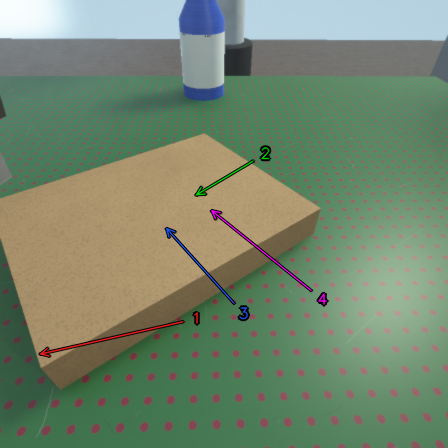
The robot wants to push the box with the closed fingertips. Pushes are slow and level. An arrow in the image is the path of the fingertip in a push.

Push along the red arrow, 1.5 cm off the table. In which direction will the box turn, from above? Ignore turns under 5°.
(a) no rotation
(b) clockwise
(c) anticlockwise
b
